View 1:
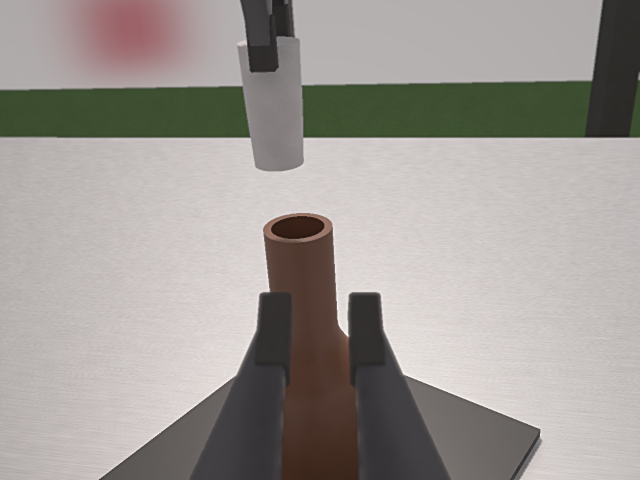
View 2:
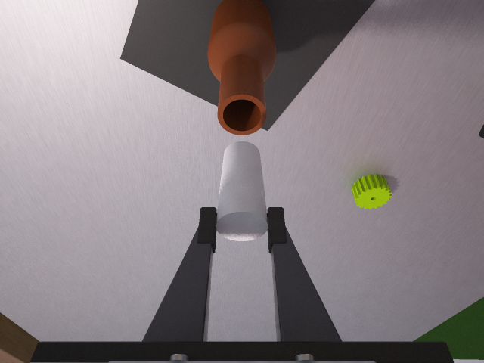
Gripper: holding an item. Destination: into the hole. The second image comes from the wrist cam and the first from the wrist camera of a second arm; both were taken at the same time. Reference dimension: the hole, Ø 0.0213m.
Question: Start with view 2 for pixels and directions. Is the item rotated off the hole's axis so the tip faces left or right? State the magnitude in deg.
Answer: 0°

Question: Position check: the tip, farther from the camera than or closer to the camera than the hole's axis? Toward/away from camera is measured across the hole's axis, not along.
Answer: Farther

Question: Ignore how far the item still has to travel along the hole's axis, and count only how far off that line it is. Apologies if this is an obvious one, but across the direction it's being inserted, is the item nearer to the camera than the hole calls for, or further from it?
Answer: further
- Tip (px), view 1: (279, 163)
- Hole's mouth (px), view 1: (297, 227)
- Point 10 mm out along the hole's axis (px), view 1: (295, 203)
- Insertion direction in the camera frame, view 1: [0.06, 0.90, 0.44]
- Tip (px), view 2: (241, 155)
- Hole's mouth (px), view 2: (242, 116)
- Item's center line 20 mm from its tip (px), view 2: (241, 184)
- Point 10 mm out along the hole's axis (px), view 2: (242, 127)
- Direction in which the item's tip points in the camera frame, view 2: [0.00, -0.74, 0.68]
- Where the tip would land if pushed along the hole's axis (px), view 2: (241, 123)
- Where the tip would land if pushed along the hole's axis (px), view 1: (285, 227)

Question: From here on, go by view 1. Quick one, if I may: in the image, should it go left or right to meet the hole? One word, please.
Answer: right

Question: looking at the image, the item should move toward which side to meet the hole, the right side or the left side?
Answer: the right side
